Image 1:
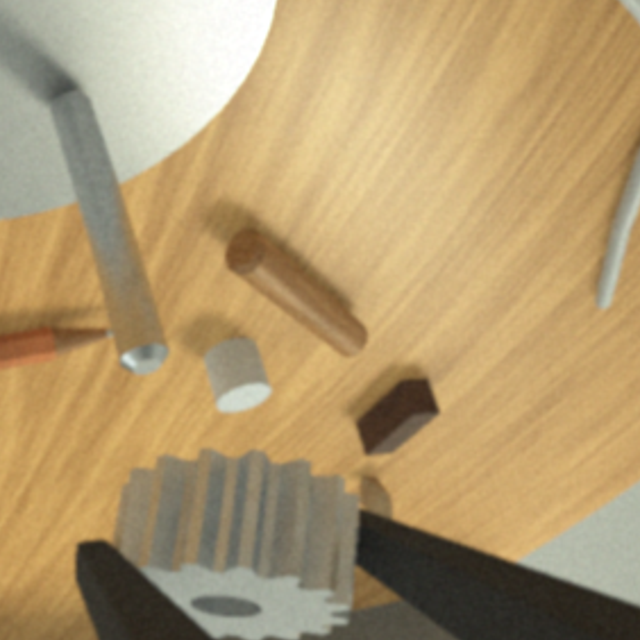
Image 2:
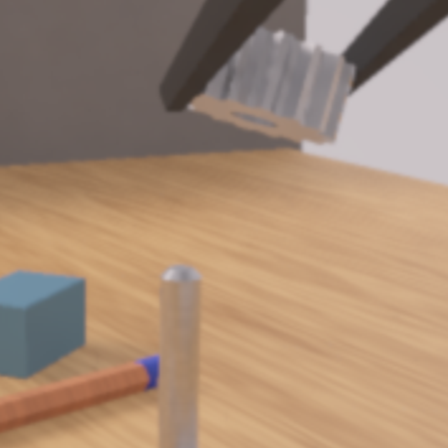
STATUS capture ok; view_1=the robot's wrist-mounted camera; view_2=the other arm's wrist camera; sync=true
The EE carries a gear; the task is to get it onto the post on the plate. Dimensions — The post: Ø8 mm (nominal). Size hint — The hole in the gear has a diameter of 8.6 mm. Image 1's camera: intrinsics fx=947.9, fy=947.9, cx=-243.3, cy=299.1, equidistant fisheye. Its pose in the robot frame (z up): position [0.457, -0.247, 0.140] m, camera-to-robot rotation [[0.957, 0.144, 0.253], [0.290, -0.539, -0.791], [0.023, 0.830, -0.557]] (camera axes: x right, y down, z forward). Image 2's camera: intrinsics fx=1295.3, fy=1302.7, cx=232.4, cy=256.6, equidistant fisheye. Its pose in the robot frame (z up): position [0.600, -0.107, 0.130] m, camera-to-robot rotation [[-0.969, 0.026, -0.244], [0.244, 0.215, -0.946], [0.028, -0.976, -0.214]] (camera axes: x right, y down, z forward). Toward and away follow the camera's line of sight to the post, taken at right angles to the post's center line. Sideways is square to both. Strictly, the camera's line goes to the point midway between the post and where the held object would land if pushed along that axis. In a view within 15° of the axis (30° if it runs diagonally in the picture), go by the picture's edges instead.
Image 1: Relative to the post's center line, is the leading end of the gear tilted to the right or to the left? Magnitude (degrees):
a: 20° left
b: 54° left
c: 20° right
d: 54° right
c

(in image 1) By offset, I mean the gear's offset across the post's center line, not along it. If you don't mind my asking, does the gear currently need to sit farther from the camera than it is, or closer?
farther

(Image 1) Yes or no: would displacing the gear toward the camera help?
No
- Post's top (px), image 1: (147, 367)
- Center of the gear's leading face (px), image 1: (240, 501)
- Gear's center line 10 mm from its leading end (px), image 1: (229, 581)
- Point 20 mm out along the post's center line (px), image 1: (176, 488)
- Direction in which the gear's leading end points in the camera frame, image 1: [0.32, -0.83, 0.46]
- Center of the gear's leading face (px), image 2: (253, 119)
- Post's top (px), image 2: (181, 267)
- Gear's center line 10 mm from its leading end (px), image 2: (269, 64)
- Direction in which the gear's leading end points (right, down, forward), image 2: [-0.28, 0.96, -0.04]
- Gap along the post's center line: 30.4 mm
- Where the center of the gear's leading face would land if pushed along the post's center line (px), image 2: (248, 290)
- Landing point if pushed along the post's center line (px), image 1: (182, 290)

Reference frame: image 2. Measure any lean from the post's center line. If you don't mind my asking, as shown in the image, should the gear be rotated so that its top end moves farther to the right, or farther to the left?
Its top end should move 15° farther to the left.

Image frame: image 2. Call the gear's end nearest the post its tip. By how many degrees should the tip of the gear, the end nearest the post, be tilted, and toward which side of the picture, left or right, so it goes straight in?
15° to the right
